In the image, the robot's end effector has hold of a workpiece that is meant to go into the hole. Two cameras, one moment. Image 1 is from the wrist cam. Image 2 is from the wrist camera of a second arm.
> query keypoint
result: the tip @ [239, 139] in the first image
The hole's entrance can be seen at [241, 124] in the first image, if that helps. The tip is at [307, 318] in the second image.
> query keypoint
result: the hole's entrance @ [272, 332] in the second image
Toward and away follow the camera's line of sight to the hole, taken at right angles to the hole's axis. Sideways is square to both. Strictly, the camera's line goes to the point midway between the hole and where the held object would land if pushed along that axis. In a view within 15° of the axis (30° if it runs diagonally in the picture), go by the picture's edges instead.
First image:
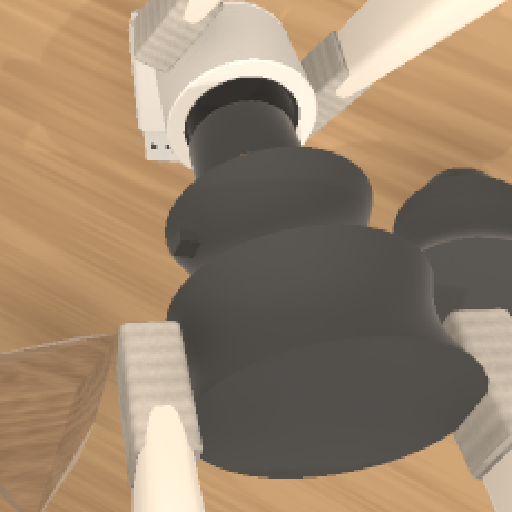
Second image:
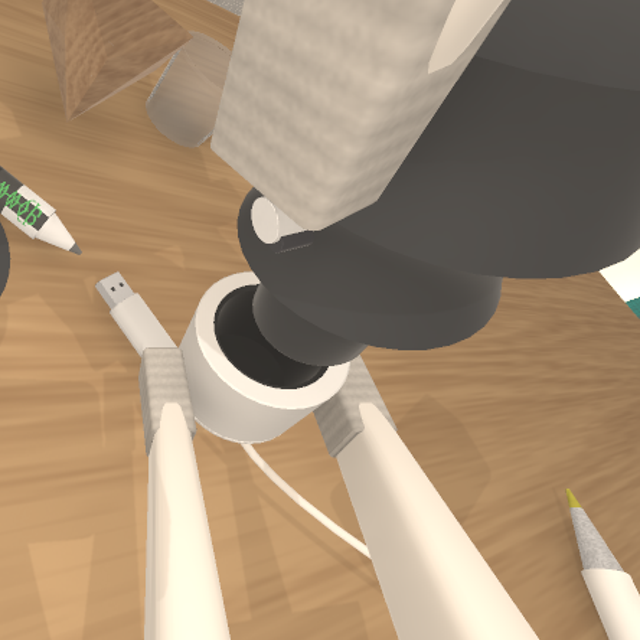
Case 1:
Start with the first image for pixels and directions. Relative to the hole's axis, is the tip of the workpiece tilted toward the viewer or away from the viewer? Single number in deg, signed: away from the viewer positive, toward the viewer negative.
-4

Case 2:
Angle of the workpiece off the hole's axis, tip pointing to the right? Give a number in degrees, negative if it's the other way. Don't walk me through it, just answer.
-1

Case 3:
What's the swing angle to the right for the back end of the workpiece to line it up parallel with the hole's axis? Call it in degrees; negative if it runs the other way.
-1

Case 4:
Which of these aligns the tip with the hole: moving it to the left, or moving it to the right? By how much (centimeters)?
right, 0.1 cm

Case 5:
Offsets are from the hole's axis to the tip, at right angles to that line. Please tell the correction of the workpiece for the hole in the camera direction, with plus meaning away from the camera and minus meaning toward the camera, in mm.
+4 mm
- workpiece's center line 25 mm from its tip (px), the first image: [268, 227]
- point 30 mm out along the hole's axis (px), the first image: [271, 217]
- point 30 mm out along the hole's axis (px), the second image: [338, 249]
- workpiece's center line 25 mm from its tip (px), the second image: [364, 236]
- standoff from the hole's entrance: 0.9 cm
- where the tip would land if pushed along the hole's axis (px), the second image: [289, 338]
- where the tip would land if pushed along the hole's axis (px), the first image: [232, 114]
